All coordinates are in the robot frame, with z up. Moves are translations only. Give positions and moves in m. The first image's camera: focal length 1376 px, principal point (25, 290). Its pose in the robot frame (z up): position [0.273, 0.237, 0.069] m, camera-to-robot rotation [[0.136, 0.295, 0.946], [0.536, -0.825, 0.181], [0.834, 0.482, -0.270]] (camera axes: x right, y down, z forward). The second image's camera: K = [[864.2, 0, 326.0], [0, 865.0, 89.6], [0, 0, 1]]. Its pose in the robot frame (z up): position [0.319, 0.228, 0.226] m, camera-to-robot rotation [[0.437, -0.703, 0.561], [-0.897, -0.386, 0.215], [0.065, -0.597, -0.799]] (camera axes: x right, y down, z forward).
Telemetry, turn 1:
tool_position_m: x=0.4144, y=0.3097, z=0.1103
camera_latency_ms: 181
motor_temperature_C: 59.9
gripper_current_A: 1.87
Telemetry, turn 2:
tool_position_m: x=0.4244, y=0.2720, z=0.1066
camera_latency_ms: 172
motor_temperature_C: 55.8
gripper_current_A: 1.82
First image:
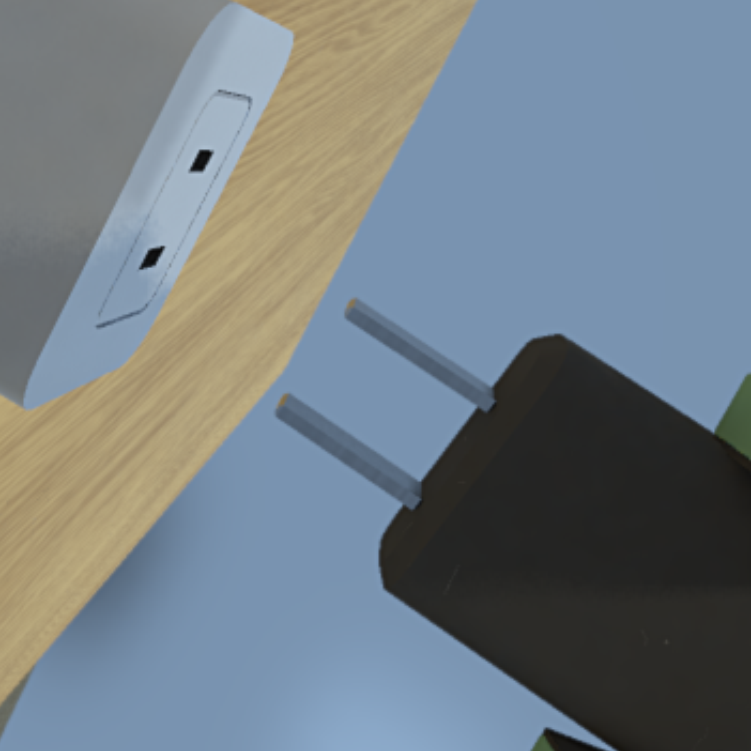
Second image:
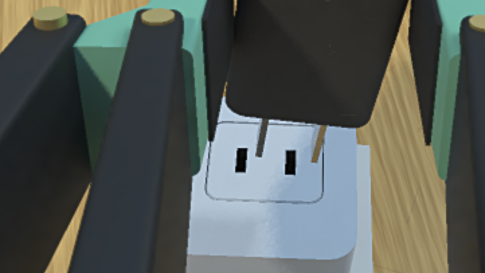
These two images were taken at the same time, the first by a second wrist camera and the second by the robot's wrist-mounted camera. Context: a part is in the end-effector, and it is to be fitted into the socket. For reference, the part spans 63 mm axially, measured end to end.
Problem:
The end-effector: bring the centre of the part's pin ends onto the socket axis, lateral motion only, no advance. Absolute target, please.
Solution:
x=0.4320, y=0.2812, z=0.1066
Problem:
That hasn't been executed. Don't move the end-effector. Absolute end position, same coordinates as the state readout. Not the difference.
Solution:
x=0.4244, y=0.2720, z=0.1066
